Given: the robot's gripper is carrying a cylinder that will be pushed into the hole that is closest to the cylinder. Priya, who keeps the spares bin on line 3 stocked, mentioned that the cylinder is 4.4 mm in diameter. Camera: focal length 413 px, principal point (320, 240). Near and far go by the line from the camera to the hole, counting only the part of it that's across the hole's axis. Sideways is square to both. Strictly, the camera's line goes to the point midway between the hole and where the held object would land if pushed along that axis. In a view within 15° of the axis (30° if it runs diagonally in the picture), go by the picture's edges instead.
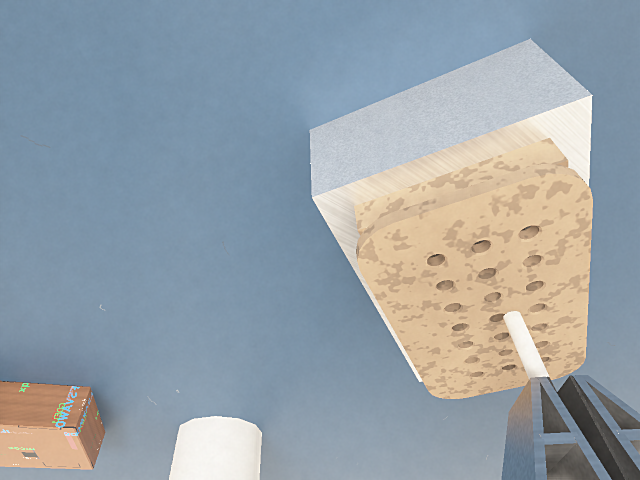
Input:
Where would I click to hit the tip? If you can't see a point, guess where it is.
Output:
(510, 313)

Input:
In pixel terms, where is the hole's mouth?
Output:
(493, 298)

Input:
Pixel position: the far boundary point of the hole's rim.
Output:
(495, 302)

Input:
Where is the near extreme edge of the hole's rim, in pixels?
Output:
(491, 294)

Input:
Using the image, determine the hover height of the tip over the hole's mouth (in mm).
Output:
6.4

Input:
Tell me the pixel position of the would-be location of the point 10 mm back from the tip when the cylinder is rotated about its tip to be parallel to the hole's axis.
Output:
(525, 346)

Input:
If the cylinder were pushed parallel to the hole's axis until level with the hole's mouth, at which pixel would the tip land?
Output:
(502, 294)

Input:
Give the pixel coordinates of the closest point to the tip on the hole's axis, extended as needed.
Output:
(501, 317)

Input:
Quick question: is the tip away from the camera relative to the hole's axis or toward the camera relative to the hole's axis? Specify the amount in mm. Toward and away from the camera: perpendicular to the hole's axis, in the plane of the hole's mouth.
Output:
0.6 mm toward

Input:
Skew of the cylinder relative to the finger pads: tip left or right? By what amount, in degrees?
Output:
0°
